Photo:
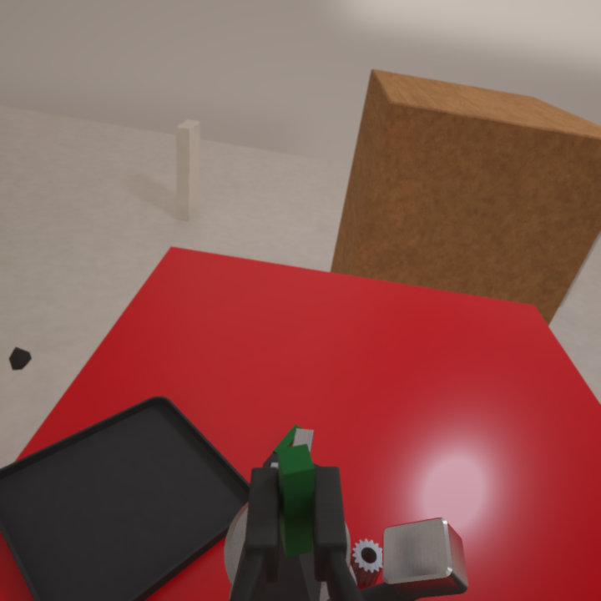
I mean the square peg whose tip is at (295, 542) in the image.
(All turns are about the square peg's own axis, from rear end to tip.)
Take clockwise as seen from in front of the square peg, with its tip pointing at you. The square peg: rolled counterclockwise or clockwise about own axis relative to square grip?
Clockwise
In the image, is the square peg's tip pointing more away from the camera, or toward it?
Away
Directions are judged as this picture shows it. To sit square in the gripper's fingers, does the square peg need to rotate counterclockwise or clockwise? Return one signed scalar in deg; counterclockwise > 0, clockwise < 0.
-12
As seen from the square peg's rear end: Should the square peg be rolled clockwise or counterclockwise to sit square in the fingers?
Clockwise
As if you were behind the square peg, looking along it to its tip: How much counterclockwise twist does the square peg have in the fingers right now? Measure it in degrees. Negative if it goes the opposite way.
12
